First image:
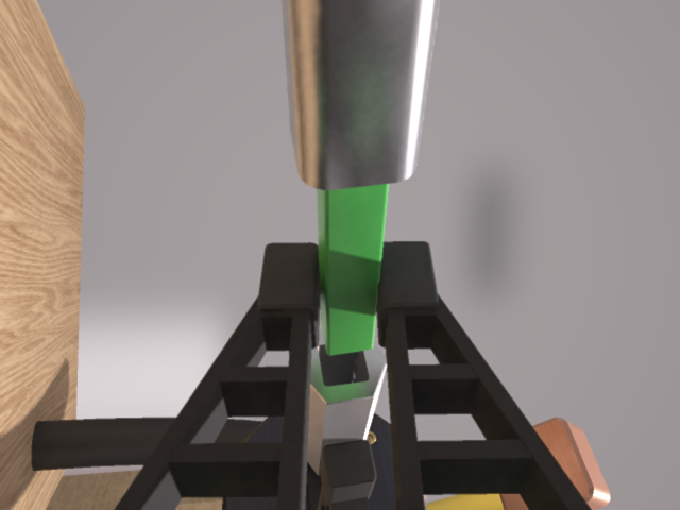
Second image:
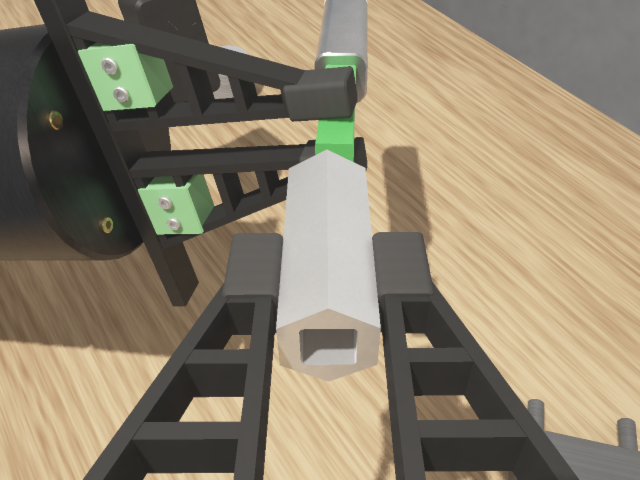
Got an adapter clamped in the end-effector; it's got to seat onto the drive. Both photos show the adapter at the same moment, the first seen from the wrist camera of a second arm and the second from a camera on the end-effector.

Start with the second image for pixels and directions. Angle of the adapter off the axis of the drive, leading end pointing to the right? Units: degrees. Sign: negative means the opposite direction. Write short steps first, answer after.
Leading end at (327, 185)
30 mm back along its center line: (327, 275)
If it were straight, that would be at (319, 270)
The difference has a component of 8.9 px to the right
At about 5.11 px/mm, that's 8.9 / 5.11 = 1.7 mm
Its rear end leans asin(1.7 / 30) = 3° that way, so its leading end points to the left
Answer: -3

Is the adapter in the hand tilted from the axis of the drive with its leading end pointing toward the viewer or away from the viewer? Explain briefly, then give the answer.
If it were straight, the adapter would be seen about 34° from end-on
It's seen about 36° from end-on
Its rear end leans 36 - 34 = 2° away from the viewer, so its leading end points toward the viewer
Answer: Toward

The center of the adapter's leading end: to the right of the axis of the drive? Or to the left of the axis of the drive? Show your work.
Leading end at (327, 185), drive at (334, 160)
Gap along the axis ≈ 10.0 mm
Pushed straight on, it lands at (329, 163)
Its miss has a component of 4.9 px to the left
Scale that way ≈ 4.02 px/mm
Offset = 4.9 / 4.02 = 1.2 mm
Answer: Left

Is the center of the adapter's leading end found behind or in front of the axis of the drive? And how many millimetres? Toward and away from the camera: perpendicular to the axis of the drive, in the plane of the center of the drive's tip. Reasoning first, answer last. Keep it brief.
The second image: leading end at (327, 185), drive at (334, 160)
The first image: leading end at (343, 362), drive at (346, 332)
Let g be the gap along the axis, d the offset away from the second image's camera, and s the offset to the right in the second image
s ≈ -1.2 mm
In the second image it looks 5.9 mm out along the axis: 0.52 g + 0.86 d + 0.01 s = 5.9
In the first image it looks -0.5 mm across the axis (right is positive): -0.96 d - 0.27 s = -0.5
Solving: g = 9.9 mm, d = 0.9 mm
Answer: 0.9 mm behind
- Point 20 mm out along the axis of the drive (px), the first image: (344, 379)
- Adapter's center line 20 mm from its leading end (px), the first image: (337, 400)
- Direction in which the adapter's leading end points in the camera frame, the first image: [0.07, -0.60, -0.79]
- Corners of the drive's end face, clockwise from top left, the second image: (315, 143), (354, 144), (353, 177), (315, 176)
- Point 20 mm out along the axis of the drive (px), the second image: (330, 207)
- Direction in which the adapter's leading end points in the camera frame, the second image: [0.00, -0.66, 0.75]
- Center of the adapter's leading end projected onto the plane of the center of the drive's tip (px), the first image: (343, 338)
